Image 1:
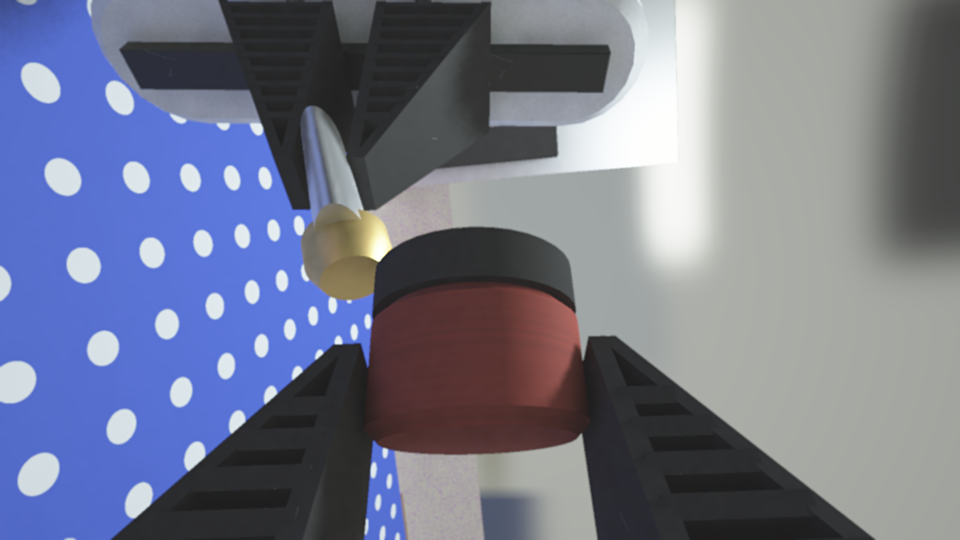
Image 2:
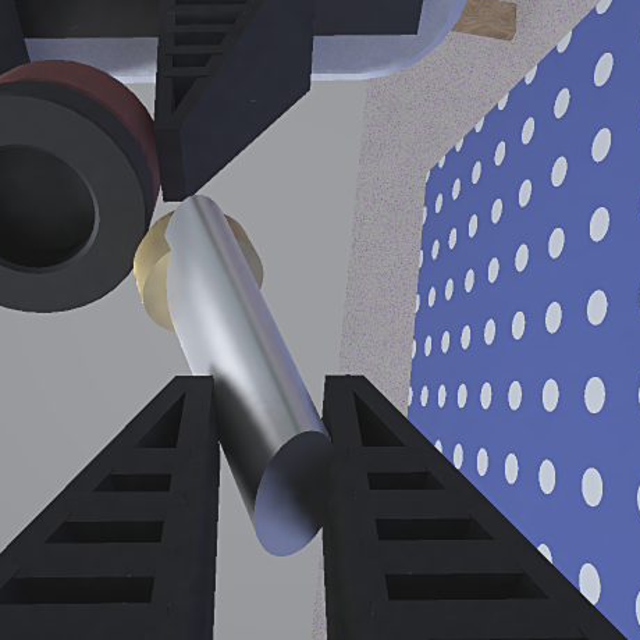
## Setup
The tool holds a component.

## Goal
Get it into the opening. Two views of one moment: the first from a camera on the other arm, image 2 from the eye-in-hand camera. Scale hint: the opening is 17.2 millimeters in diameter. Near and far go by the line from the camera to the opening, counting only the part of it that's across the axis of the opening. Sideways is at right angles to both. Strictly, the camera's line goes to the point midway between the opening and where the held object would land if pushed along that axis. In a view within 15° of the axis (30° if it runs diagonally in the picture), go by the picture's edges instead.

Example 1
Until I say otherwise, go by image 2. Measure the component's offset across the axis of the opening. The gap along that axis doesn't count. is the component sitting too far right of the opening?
yes
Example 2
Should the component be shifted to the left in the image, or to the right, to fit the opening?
It should be shifted to the left.
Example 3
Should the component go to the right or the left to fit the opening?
It should go to the left.
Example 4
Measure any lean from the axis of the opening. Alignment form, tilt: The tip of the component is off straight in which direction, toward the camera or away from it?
The tip is off straight by 4° toward the camera.
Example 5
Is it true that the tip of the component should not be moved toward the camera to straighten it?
Yes
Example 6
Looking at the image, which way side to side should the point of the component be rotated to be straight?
Right
